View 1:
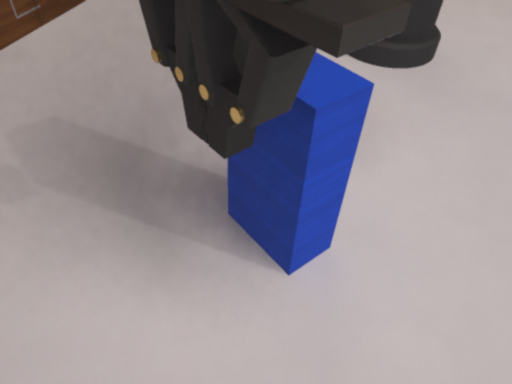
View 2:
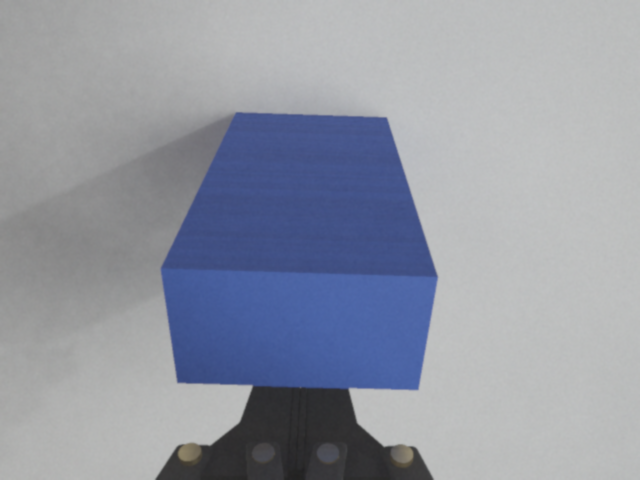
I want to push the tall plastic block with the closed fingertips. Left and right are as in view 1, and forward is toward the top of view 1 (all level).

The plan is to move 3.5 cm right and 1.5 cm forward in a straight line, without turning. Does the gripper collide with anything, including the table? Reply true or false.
true
